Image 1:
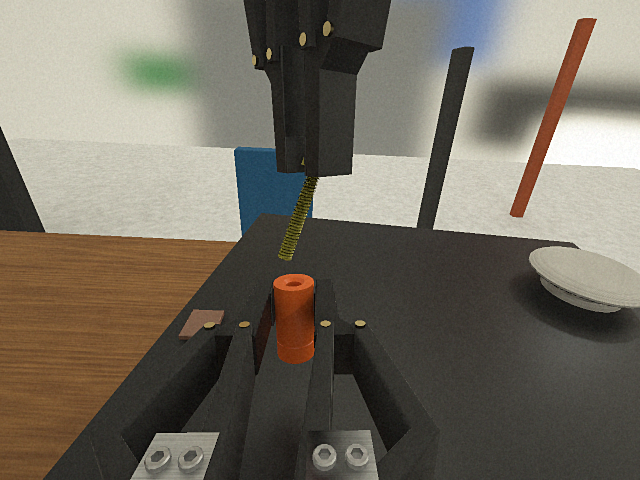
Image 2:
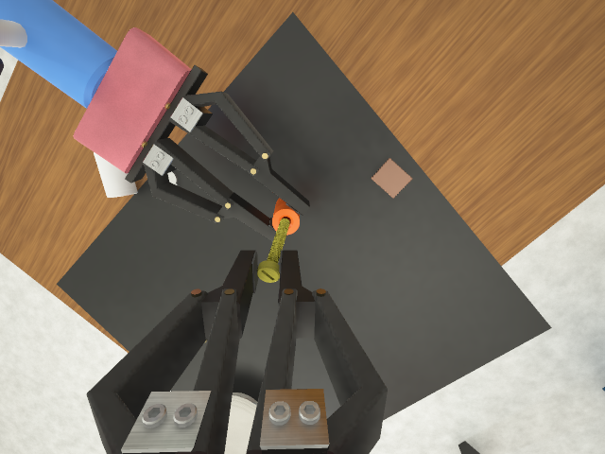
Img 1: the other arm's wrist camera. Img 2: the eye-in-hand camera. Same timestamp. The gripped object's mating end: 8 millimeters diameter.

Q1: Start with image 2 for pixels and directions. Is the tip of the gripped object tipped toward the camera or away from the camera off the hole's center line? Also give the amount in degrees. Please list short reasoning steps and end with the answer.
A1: If it were straight, the gripped object would be seen about 19° from end-on
It's seen about 39° from end-on
Its back end leans 39 - 19 = 20° away from the camera, so its tip points toward the camera
=> Toward, 20 deg

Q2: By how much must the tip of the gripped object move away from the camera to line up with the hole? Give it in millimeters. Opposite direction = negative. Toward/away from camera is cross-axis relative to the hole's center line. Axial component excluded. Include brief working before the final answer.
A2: Image 2: tip at (285, 222), hole at (285, 222)
Image 1: tip at (284, 257), hole at (293, 281)
Let g be the gap along the axis, d the offset away from image 2's camera, and s the offset to the right in image 2
s ≈ -0.6 mm
In image 2 it looks 0.1 mm out along the axis: 0.33 g + 0.94 d = 0.1
In image 1 it looks 13.2 mm out along the axis: 0.91 g + 0.19 d + 0.37 s = 13.2
Solving: g = 15.9 mm, d = -5.5 mm
=> 5.5

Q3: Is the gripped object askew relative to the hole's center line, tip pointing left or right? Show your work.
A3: Tip at (285, 222)
50 mm back along its center line: (269, 268)
If it were straight, that would be at (282, 248)
The difference has a component of 11.0 px left
At about 1.59 px/mm, that's 11.0 / 1.59 = 6.9 mm
Its back end leans asin(6.9 / 50) = 8° that way, so its tip points right
=> Right

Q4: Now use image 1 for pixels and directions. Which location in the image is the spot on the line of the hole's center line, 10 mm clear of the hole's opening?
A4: (293, 265)

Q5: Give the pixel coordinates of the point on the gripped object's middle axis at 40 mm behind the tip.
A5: (308, 188)

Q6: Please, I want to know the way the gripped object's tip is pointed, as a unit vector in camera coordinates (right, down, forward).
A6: [-0.35, 0.91, 0.22]

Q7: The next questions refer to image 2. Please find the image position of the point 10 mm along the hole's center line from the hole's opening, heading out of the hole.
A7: (285, 226)

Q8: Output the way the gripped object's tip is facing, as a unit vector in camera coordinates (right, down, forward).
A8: [0.14, -0.62, 0.77]

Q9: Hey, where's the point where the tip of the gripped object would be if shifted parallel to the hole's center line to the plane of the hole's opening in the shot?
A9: (285, 215)

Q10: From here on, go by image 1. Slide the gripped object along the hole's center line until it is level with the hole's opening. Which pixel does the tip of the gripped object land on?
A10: (285, 284)
